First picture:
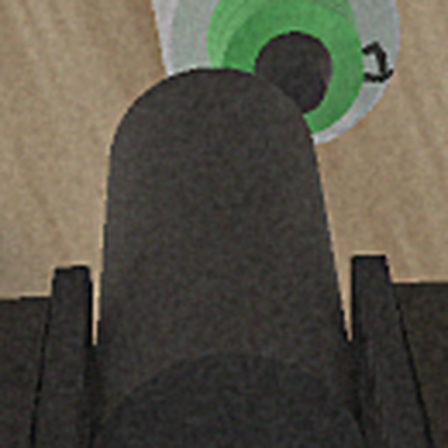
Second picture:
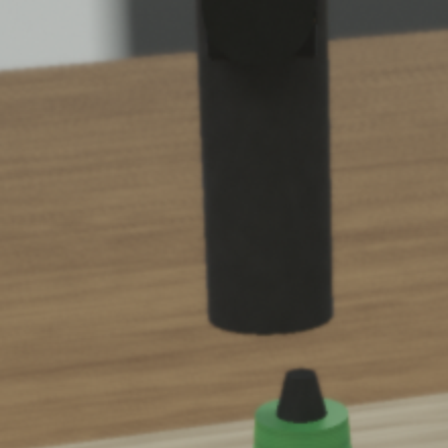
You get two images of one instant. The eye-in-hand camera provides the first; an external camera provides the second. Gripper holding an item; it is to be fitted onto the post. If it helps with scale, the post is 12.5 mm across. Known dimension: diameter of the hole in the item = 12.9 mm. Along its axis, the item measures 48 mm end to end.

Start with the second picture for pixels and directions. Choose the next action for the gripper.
Tilt the item's rear end 3° toward the camera, pivoting on its leading end. Move the item 3.5 mm right and 7.3 mm toward the camera. Then slide it straight on.
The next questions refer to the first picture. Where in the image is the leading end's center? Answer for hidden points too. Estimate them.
(212, 164)
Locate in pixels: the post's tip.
(301, 90)
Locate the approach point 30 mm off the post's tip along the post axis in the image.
(355, 243)
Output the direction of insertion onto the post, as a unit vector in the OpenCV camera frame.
[-0.13, -0.18, 0.97]
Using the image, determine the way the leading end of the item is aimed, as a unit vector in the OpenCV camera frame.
[-0.07, -0.19, 0.98]
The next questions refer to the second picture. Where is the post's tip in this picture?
(300, 373)
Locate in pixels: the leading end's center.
(270, 318)
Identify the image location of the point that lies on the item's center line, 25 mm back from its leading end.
(264, 113)
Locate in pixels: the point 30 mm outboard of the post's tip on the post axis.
(295, 124)
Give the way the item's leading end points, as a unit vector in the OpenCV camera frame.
[0.04, 0.95, 0.32]
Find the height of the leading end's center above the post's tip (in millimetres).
4.5 mm
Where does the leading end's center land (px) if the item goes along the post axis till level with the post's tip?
(271, 352)
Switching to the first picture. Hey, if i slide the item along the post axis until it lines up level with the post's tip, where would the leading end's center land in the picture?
(208, 143)
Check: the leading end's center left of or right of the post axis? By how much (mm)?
Left, 7.9 mm
